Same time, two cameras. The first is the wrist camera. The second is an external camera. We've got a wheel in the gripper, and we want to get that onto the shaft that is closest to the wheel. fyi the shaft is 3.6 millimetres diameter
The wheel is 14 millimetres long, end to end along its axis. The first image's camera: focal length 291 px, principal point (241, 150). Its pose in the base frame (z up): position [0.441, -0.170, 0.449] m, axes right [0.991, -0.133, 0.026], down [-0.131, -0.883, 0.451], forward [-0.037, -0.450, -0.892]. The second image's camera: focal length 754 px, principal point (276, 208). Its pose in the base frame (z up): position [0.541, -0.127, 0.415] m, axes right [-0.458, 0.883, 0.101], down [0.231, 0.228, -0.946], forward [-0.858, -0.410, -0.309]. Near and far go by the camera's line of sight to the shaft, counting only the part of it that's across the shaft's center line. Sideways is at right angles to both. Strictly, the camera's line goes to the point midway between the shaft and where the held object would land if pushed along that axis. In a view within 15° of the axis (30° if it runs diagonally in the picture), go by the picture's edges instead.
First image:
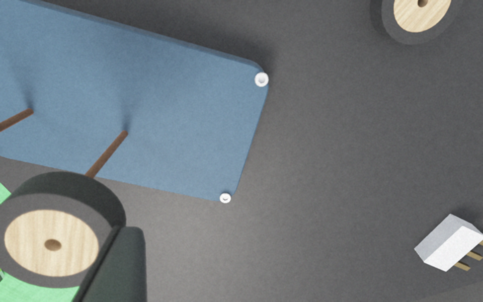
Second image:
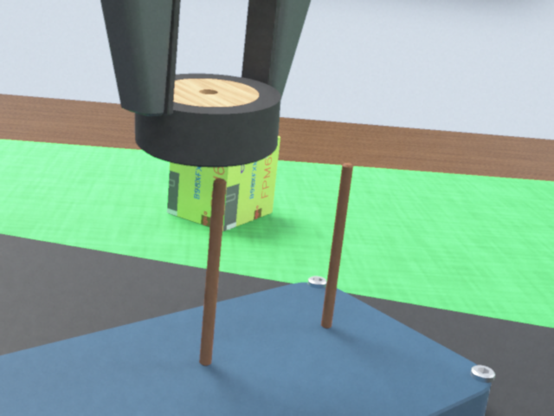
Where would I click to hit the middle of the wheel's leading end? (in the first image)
(70, 217)
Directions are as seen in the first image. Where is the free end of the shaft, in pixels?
(75, 192)
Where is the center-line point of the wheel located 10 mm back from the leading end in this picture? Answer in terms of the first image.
(58, 236)
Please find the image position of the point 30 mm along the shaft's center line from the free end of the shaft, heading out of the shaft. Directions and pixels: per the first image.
(23, 254)
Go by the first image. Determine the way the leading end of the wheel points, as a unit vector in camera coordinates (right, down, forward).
[-0.13, -0.42, 0.90]
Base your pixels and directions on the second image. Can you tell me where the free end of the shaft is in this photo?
(220, 179)
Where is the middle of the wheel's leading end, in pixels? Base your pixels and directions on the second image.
(206, 142)
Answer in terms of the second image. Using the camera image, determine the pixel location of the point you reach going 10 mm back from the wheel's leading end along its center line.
(208, 105)
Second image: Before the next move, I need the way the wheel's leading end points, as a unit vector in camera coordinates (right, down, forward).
[-0.07, 0.91, 0.41]
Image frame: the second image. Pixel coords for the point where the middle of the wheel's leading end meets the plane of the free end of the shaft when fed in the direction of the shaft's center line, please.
(204, 177)
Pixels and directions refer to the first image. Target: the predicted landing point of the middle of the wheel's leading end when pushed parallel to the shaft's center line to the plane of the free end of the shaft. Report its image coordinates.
(83, 200)
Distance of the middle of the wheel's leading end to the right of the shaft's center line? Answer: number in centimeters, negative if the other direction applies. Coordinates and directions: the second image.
-0.42
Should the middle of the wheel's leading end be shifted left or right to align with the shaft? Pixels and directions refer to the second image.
right
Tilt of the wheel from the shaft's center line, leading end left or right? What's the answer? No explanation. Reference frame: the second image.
right
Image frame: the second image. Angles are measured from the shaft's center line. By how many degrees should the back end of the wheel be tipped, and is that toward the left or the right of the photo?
2.2°, toward the right.
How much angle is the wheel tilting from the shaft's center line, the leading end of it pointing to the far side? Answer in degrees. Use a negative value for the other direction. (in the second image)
+6.0
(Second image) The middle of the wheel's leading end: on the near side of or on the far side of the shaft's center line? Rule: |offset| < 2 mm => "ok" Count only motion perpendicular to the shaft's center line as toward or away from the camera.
ok
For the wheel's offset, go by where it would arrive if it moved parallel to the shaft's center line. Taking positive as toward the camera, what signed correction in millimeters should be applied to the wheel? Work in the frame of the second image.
+1.1 mm
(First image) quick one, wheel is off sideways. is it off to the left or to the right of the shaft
to the right
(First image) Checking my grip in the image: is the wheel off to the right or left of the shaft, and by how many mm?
Right, 4.0 mm
